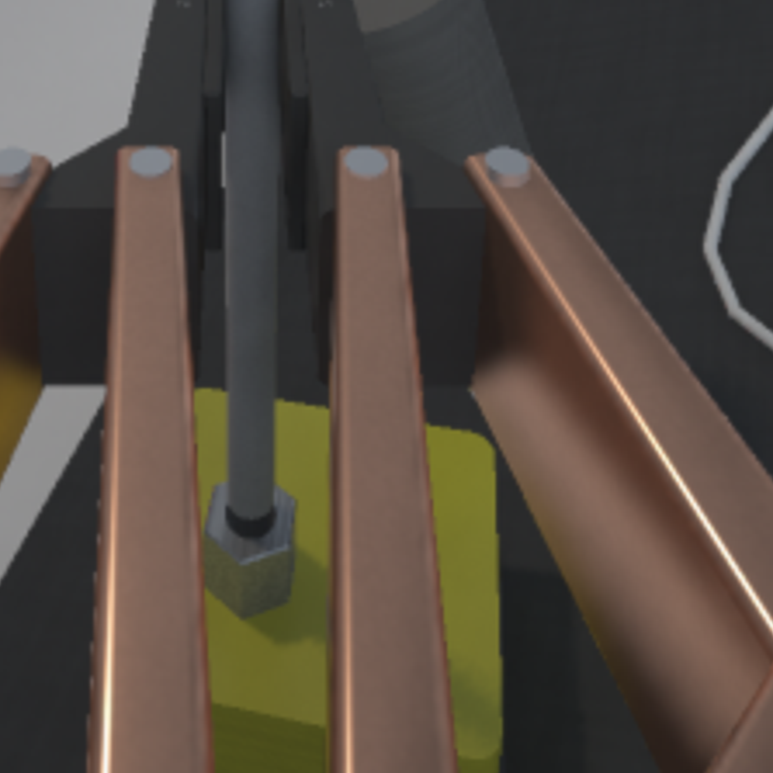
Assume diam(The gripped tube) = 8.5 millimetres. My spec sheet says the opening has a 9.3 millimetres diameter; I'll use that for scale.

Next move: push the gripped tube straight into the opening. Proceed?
Yes. It's lined up and straight, so push it straight in.
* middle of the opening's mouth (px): [250, 514]
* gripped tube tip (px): [250, 496]
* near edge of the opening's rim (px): [250, 539]
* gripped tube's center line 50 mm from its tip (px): [251, 266]
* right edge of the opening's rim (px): [276, 514]
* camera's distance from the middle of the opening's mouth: 24.7 cm
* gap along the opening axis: 4.3 mm
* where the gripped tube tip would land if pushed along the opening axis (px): [250, 514]
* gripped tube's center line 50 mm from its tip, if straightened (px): [251, 266]
